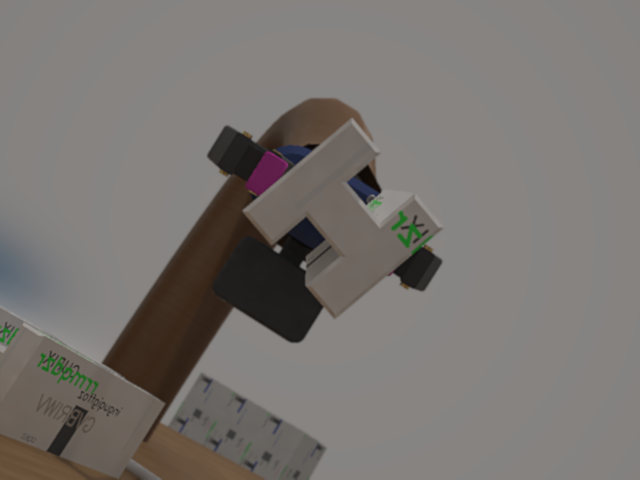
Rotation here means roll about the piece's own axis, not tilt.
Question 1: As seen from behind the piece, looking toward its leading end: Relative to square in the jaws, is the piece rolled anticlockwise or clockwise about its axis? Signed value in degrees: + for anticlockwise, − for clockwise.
+18
